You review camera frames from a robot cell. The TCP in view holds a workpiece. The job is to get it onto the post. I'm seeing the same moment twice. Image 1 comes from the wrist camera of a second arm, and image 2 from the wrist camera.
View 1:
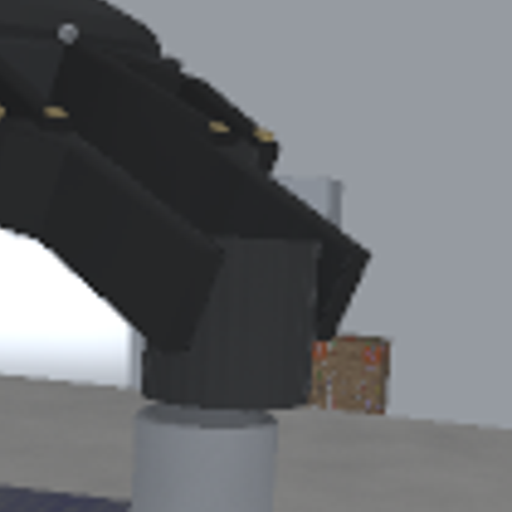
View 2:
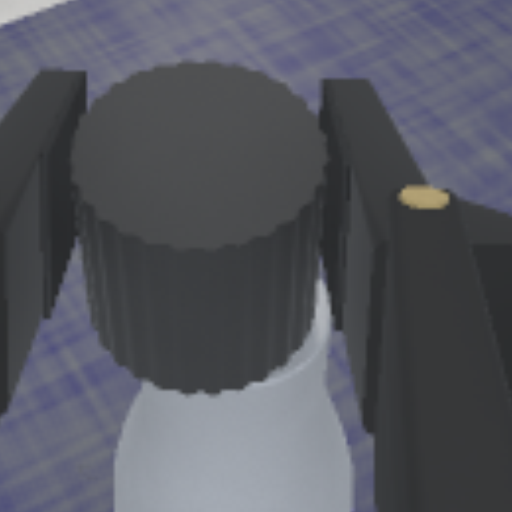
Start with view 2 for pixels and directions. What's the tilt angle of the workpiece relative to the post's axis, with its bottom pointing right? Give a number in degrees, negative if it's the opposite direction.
1
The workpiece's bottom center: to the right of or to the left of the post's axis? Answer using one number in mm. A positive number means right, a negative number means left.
-5.4
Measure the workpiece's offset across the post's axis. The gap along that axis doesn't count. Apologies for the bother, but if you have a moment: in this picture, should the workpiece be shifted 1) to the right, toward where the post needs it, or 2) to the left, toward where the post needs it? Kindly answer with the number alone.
1
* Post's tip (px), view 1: (207, 414)
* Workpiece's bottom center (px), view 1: (225, 397)
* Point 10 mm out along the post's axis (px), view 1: (209, 363)
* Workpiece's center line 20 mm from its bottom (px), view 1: (230, 296)
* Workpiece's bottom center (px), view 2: (201, 294)
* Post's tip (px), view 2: (237, 304)
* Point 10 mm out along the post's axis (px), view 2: (238, 261)
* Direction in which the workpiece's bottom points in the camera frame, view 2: [0.04, 0.75, 0.66]
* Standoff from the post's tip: 2.9 mm
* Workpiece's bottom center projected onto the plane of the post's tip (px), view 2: (201, 306)
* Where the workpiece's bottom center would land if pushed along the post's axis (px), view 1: (224, 411)
